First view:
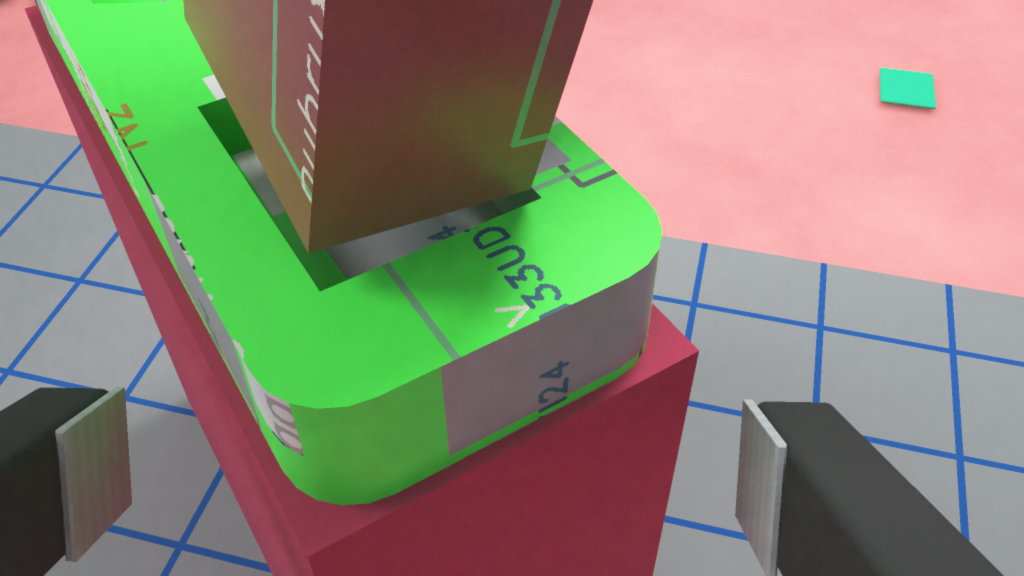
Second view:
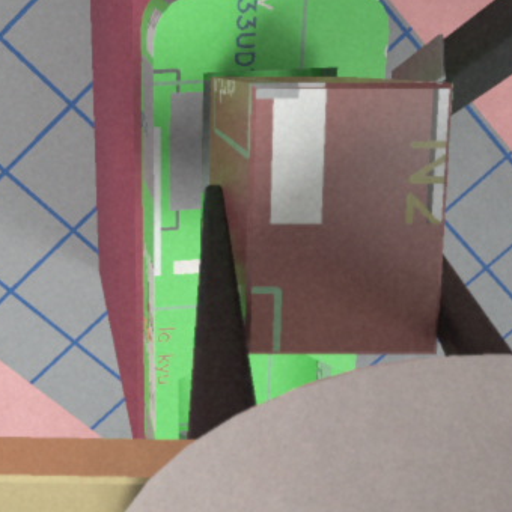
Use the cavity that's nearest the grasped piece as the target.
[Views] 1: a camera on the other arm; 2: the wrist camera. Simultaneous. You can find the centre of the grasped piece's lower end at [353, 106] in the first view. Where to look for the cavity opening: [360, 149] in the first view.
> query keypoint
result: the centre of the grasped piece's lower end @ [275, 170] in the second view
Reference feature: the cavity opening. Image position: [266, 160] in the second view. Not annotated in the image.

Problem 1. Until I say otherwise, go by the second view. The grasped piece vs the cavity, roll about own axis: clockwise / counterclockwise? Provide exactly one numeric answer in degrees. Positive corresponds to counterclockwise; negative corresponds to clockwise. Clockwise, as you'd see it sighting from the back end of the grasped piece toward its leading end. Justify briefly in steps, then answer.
Across its leading end, its midline runs from [273, 258] to [278, 80]
Matched to the cavity, that would run from [275, 258] to [275, 80]
So it's rolled about 2° clockwise
=> -2
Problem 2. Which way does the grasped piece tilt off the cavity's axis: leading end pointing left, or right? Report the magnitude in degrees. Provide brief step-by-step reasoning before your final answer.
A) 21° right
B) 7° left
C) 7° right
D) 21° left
Leading end at [275, 170]
50 mm back along its center line: [332, 212]
If it were straight, that would be at [367, 273]
The difference has a component of 37.7 px left
At about 5.99 px/mm, that's 37.7 / 5.99 = 6.3 mm
Its back end leans asin(6.3 / 50) = 7° that way, so its leading end points right
=> C
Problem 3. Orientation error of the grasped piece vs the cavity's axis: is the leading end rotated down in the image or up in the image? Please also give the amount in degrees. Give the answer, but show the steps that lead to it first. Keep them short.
Leading end at [275, 170]
50 mm back along its center line: [332, 212]
If it were straight, that would be at [367, 273]
The difference has a component of 59.4 px up in the image
At about 5.71 px/mm, that's 59.4 / 5.71 = 10.4 mm
Its back end leans asin(10.4 / 50) = 12° that way, so its leading end points down in the image
=> 12° down
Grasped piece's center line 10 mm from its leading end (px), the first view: [359, 45]
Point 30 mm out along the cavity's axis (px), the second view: [311, 210]
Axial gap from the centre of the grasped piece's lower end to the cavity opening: 7.0 mm
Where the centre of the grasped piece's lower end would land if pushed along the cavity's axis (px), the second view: [266, 160]
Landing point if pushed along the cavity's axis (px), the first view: [360, 149]
